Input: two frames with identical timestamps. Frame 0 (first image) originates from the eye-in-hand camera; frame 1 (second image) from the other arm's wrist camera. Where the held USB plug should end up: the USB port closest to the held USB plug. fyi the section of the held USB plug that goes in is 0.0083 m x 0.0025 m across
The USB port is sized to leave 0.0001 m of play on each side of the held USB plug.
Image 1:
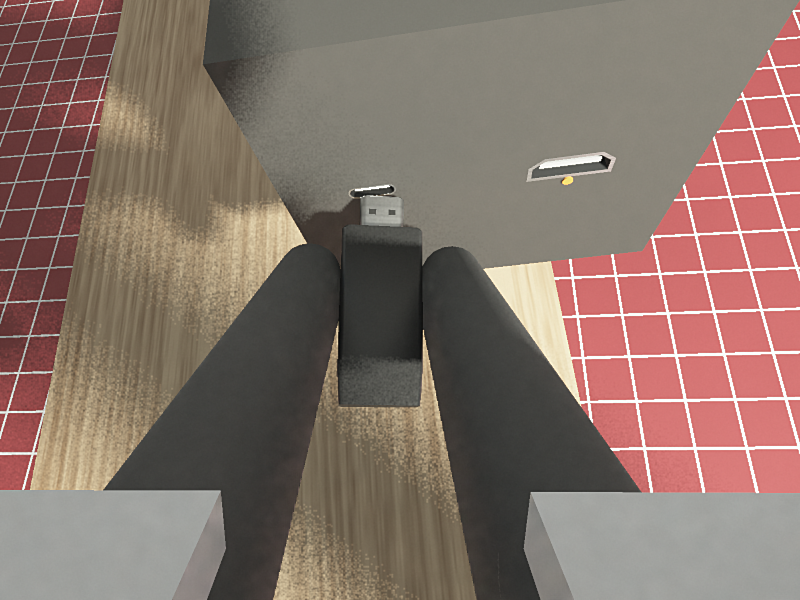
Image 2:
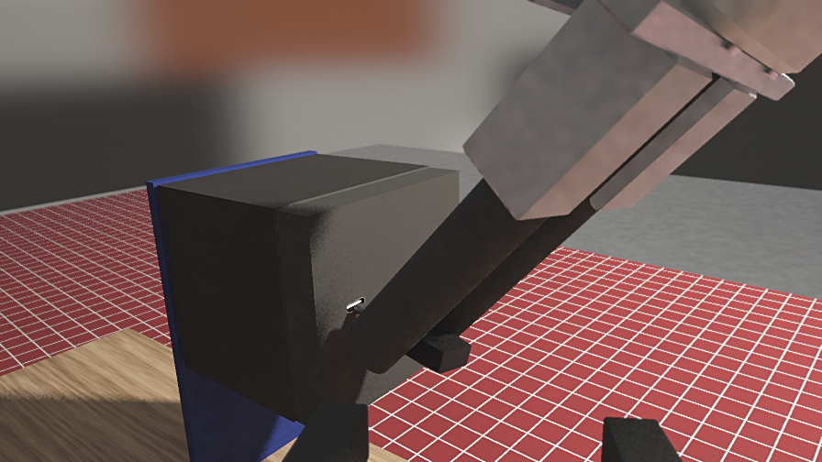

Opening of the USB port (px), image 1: [372, 191]
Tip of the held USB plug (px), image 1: [382, 198]
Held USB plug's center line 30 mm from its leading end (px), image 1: [379, 354]
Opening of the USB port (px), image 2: [355, 304]
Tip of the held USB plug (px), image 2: [362, 306]
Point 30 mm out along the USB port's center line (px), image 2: [431, 328]
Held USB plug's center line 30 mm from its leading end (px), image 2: [432, 345]
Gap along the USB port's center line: 1.4 mm
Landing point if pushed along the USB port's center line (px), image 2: [359, 305]
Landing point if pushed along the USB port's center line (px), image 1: [381, 192]
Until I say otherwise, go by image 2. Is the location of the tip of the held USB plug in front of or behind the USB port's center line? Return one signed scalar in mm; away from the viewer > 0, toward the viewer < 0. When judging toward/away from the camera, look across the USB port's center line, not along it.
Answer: 1.9
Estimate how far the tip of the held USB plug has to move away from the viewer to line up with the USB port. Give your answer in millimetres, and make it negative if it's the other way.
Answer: -1.9
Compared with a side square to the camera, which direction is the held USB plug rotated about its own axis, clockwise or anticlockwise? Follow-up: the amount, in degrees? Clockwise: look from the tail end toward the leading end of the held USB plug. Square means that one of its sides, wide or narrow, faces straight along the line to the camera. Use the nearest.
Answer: Anticlockwise, 26 degrees
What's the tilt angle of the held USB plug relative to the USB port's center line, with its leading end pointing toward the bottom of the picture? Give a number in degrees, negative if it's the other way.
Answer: -10
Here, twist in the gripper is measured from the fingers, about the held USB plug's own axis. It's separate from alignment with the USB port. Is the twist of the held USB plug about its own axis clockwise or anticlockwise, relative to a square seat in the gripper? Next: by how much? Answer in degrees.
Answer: Clockwise, 4 degrees
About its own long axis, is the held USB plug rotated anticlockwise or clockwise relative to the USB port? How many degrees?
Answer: Clockwise, 13 degrees
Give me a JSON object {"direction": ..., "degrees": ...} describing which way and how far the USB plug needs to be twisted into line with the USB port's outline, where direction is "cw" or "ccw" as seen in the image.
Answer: {"direction": "ccw", "degrees": 13}
